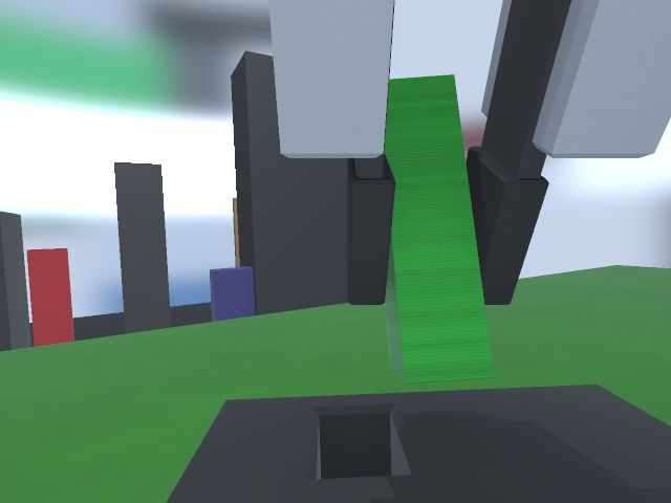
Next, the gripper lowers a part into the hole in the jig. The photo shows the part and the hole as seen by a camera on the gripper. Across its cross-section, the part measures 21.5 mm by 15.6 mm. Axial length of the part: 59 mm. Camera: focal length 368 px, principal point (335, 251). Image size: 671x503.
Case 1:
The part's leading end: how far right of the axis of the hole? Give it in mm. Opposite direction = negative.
15.6

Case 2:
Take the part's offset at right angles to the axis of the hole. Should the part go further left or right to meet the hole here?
left

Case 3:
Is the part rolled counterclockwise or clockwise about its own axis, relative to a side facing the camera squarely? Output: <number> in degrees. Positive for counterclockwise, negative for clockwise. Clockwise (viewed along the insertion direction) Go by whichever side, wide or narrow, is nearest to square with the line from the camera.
13

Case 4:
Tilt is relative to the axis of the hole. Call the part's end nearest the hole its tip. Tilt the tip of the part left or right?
Left

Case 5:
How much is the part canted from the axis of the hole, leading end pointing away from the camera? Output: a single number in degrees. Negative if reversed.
-12

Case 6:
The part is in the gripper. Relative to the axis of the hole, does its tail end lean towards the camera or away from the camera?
Away

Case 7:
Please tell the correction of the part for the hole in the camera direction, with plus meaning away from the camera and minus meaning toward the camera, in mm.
-3.5 mm
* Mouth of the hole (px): (358, 435)
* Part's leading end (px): (434, 371)
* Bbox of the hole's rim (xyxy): [316, 406, 412, 473]
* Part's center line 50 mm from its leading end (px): (409, 141)
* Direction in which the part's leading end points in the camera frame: [0.07, 0.99, -0.15]
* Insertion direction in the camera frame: [0.03, 1.00, 0.06]
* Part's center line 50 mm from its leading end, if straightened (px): (430, 122)
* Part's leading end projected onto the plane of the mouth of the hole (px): (435, 429)
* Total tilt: 13°
